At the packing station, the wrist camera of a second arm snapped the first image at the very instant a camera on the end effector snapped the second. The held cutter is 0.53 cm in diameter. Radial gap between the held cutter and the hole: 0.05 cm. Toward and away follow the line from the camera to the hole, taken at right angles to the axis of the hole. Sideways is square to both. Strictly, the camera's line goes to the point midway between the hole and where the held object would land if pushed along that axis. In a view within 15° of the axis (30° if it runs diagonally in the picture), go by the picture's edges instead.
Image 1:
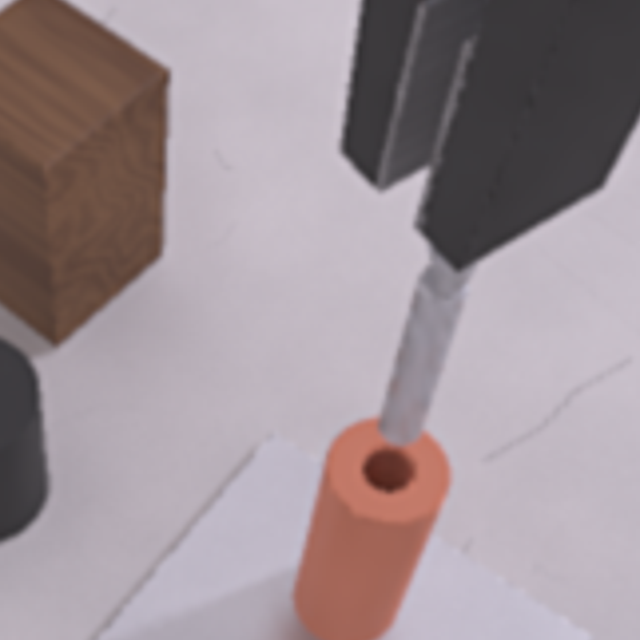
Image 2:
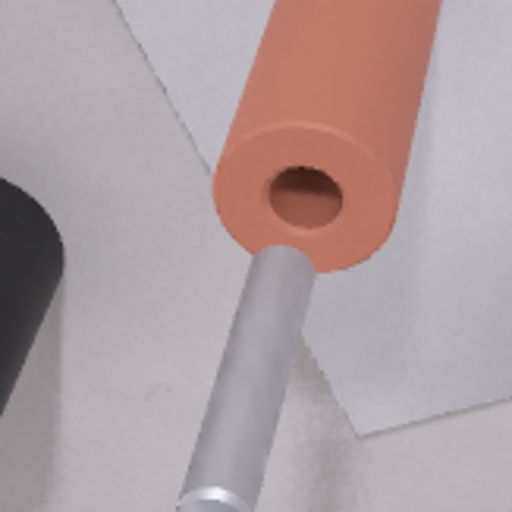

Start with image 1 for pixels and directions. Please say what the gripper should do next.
It's lined up and straight, so slide it straight in.
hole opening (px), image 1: (388, 468)
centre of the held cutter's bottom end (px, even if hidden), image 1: (399, 428)
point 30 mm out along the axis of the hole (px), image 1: (432, 332)
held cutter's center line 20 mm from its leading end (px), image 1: (428, 333)
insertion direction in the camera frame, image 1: [0.01, 0.48, 0.88]
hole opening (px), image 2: (304, 201)
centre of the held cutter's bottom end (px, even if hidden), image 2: (283, 267)
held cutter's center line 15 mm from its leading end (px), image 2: (250, 385)
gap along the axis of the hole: 9.6 mm
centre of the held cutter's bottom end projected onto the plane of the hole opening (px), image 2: (302, 202)
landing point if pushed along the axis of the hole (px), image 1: (386, 467)
